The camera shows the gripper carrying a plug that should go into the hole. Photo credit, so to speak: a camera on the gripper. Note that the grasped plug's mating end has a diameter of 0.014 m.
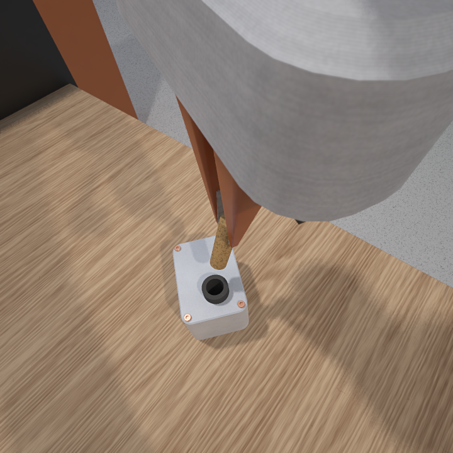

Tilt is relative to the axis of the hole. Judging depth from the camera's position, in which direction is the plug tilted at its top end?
Away from the camera's position

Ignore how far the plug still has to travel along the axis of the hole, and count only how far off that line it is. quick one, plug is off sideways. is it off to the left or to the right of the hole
to the right

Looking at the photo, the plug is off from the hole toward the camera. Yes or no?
No

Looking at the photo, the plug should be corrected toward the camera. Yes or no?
Yes

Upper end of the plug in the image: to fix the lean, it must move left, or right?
left

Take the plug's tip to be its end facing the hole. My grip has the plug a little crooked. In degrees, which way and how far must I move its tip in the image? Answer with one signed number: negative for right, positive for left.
-19°

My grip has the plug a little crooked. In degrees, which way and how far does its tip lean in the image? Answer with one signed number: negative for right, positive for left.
19°
